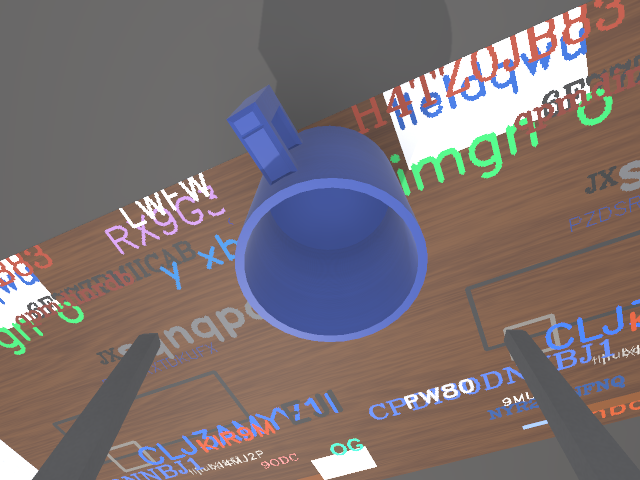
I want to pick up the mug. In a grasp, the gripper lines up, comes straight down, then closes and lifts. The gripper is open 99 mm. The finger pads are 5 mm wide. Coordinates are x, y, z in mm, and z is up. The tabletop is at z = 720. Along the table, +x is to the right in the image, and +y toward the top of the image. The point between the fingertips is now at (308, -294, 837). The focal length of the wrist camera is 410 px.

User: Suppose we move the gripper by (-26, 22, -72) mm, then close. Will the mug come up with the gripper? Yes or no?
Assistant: No

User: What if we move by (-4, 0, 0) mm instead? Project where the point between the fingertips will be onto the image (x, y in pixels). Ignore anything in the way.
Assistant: (316, 336)

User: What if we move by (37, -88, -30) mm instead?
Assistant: (408, 439)

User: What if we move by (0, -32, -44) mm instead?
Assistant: (328, 324)

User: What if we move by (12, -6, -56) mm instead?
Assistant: (357, 255)

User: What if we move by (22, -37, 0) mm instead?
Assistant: (396, 423)

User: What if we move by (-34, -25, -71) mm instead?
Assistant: (255, 274)
